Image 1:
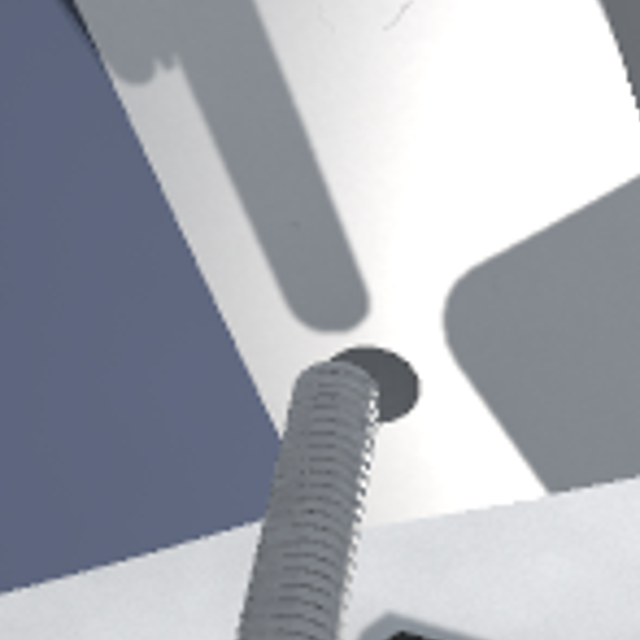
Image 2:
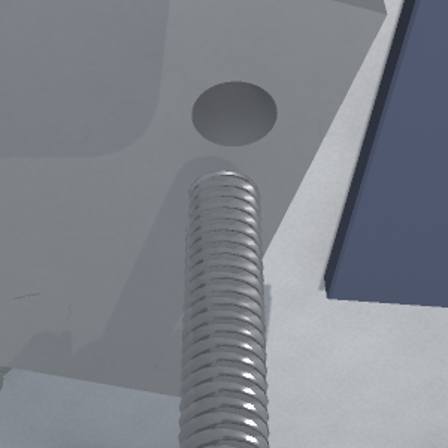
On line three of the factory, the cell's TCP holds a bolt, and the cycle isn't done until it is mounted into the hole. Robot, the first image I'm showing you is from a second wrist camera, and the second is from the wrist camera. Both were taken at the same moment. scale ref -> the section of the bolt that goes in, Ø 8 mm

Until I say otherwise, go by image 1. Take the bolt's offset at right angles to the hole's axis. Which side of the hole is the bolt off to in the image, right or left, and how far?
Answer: Left, 2.8 mm
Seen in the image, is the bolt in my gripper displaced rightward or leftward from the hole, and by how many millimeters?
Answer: Leftward, 2.8 mm
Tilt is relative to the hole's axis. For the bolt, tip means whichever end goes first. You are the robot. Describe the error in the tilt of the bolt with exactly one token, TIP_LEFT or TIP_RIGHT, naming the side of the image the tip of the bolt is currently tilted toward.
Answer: TIP_LEFT
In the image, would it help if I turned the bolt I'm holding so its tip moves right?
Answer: Yes
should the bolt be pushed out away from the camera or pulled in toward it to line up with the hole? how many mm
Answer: pushed out away from the camera, 4.4 mm
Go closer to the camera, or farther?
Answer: Farther.
